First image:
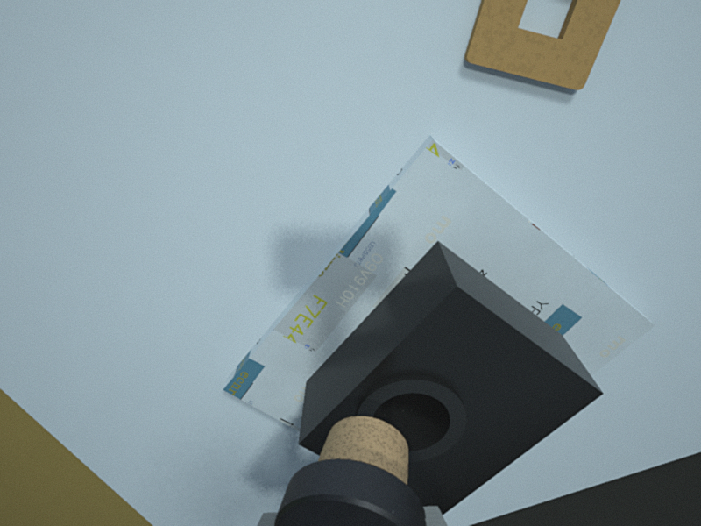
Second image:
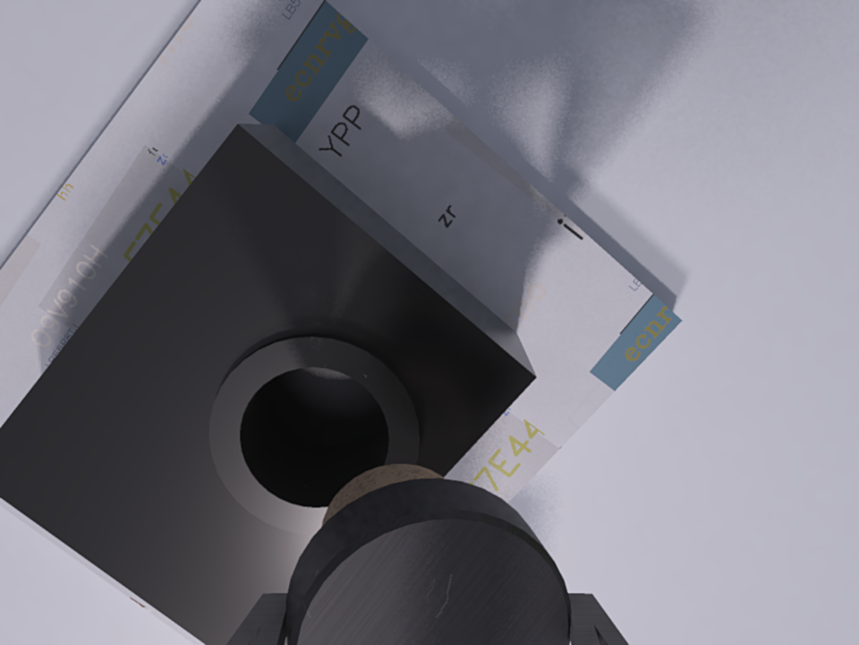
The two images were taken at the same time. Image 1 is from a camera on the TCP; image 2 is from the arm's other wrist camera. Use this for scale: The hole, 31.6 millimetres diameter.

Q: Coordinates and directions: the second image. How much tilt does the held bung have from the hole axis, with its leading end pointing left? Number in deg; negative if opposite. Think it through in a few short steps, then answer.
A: Leading end at (395, 534)
30 mm back along its center line: (427, 623)
If it were straight, that would be at (388, 626)
The difference has a component of 37.9 px right
At about 6.41 px/mm, that's 37.9 / 6.41 = 5.9 mm
Its rear end leans asin(5.9 / 30) = 11° that way, so its leading end points left
Final answer: 11
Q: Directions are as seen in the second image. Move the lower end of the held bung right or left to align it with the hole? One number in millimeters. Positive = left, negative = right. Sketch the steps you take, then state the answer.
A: Leading end at (395, 534), hole at (314, 439)
Gap along the axis ≈ 21.0 mm
Pushed straight in, it lands at (398, 487)
Its miss has a component of 92.1 px right
Scale that way ≈ 4.7 px/mm
Offset = 92.1 / 4.7 = 19.6 mm
Final answer: 19.6
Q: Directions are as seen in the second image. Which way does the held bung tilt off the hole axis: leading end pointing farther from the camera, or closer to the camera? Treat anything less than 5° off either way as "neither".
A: neither
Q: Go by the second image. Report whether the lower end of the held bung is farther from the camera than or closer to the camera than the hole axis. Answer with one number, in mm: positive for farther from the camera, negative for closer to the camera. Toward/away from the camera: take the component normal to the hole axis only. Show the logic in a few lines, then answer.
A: The second image: leading end at (395, 534), hole at (314, 439)
The first image: leading end at (367, 446), hole at (410, 423)
Let g be the gap along the axis, d the offset away from the second image's camera, and s the offset to the right in the second image
s ≈ 19.6 mm
In the second image it looks 12.0 mm out along the axis: 0.38 g + 0.92 d - 0.13 s = 12.0
In the first image it looks 5.9 mm out along the axis: 0.72 g - 0.66 d - 0.22 s = 5.9
Solving: g = 20.8 mm, d = 7.2 mm
Final answer: 7.2
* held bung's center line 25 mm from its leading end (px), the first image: (353, 512)
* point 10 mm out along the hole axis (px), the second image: (308, 457)
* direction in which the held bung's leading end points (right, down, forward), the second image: [-0.21, -0.23, 0.95]
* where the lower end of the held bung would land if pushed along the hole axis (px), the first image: (365, 403)
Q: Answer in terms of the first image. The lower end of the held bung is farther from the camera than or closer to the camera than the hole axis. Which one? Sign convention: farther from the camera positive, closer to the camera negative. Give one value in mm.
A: -12.2
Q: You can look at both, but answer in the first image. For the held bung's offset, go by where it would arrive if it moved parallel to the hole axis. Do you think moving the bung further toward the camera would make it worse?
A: Yes
